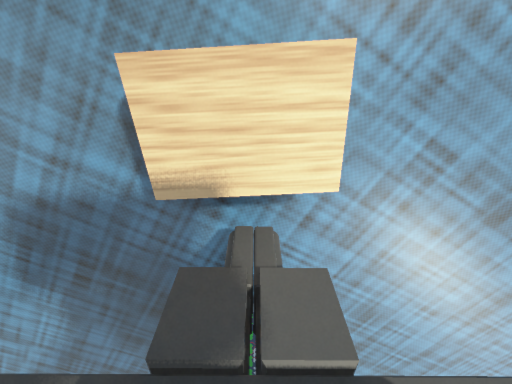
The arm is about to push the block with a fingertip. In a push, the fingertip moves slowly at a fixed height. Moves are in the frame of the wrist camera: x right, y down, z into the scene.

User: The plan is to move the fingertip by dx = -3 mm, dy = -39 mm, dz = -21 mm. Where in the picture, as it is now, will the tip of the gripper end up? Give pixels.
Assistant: (244, 133)

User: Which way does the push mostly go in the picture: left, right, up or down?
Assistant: up

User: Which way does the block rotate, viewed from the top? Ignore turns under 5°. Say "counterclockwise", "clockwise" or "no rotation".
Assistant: no rotation
